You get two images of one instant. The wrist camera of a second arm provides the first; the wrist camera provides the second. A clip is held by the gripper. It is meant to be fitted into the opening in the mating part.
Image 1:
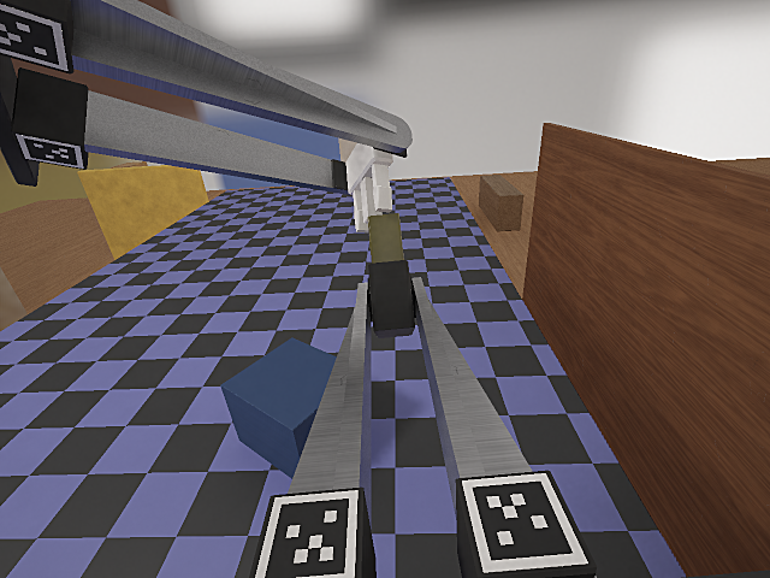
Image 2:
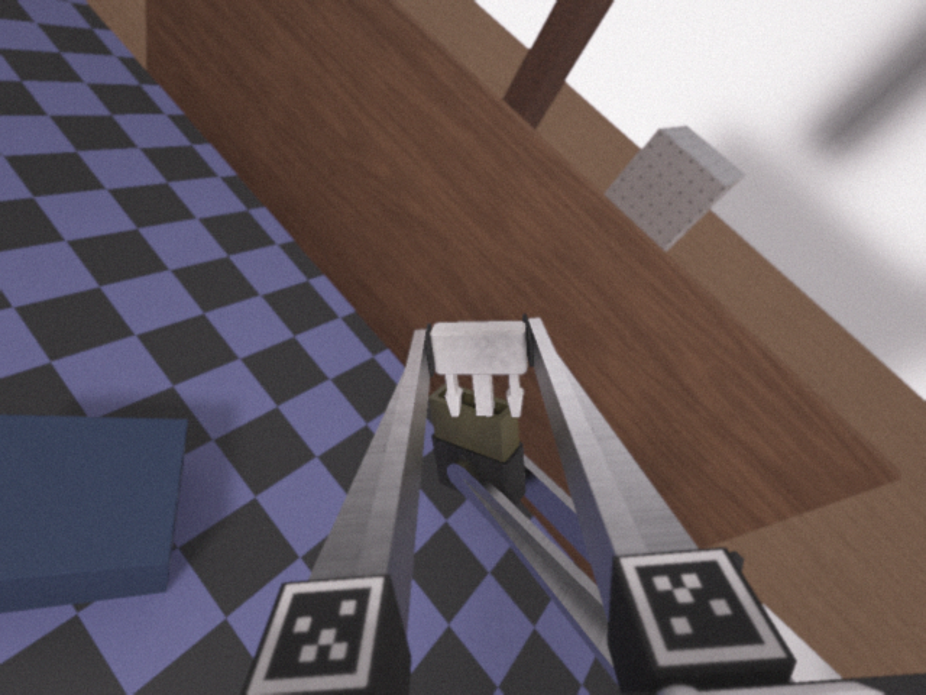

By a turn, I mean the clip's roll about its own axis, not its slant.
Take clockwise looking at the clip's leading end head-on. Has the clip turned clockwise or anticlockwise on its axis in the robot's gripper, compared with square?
Anticlockwise
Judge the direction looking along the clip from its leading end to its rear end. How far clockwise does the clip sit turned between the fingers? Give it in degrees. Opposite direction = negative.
-11
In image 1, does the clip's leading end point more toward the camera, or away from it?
Toward
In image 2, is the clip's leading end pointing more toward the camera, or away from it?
Away
